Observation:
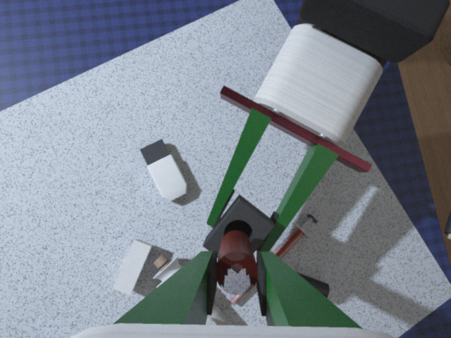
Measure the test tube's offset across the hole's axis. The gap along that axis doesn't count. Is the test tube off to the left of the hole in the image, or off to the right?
It's off to the left.

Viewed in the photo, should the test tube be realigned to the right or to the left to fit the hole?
Right

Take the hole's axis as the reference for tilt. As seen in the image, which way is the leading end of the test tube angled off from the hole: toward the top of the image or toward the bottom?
bottom

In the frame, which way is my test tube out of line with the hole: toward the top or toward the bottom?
bottom
